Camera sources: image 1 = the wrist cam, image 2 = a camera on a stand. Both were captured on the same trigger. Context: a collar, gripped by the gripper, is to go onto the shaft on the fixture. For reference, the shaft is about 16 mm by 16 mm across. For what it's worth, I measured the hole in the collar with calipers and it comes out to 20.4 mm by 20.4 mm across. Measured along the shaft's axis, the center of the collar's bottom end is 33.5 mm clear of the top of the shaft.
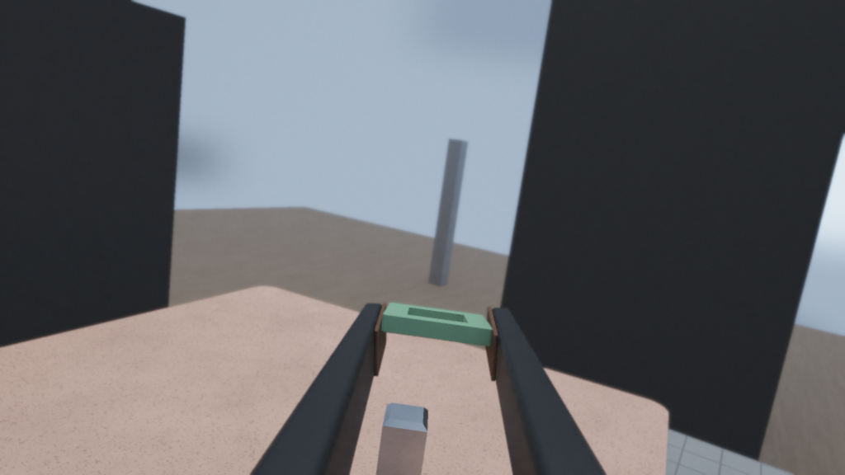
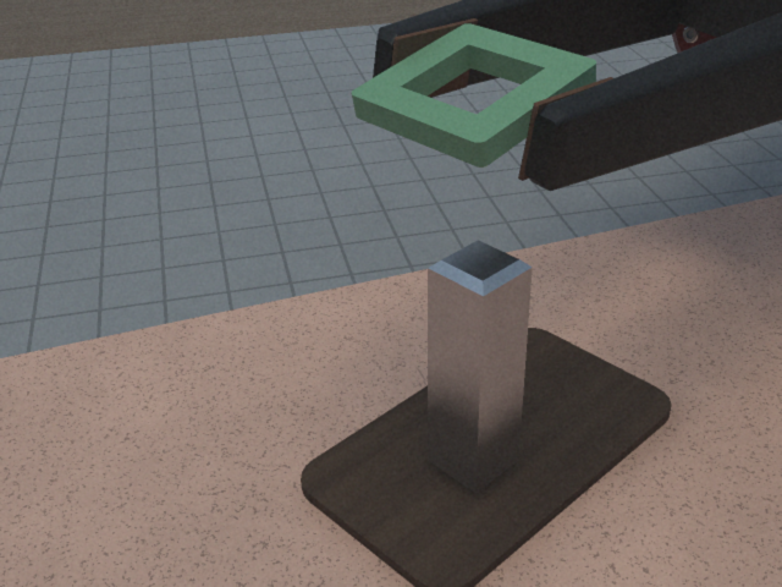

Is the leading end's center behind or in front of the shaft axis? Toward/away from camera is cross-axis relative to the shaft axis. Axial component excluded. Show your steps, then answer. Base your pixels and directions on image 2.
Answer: Image 2: leading end at (474,101), shaft at (480,259)
Image 1: leading end at (434,330), shaft at (407,412)
Let g be the gap along the axis, d the offset away from image 2's camera, and s the offset to the right in image 2
s ≈ -2.2 mm
In image 2 it looks 31.7 mm out along the axis: 0.85 g + 0.52 d = 31.7
In image 1 it looks 28.3 mm out along the axis: 0.88 g - 0.35 d - 0.31 s = 28.3
Solving: g = 33.7 mm, d = 5.9 mm
So: Behind

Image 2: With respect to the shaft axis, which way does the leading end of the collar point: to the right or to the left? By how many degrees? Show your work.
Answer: Leading end at (474,101)
10 mm back along its center line: (470,56)
If it were straight, that would be at (476,53)
The difference has a component of 5.8 px to the left
At about 5.13 px/mm, that's 5.8 / 5.13 = 1.1 mm
Its tail end leans asin(1.1 / 10) = 6° that way, so its leading end points to the right
So: Right, 6°

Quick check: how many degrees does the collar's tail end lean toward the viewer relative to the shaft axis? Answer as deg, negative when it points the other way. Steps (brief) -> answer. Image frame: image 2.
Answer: Leading end at (474,101)
10 mm back along its center line: (470,56)
If it were straight, that would be at (476,53)
The difference has a component of 2.4 px toward the viewer
At about 1.75 px/mm, that's 2.4 / 1.75 = 1.4 mm
Its tail end leans asin(1.4 / 10) = 8° that way, so its leading end points away from the viewer
So: 8
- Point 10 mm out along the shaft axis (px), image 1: (410,387)
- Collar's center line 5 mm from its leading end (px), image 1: (436,316)
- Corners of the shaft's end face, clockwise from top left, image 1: (392,402), (423,407), (422,423), (389,418)
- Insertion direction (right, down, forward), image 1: [-0.14, 0.98, 0.16]
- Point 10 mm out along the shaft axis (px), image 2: (481,219)
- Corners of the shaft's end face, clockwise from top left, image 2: (441,260), (478,239), (519,259), (482,280)
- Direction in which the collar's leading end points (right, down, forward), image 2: [0.14, 0.75, 0.64]
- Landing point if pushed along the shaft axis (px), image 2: (470,245)
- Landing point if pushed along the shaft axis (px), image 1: (421,418)
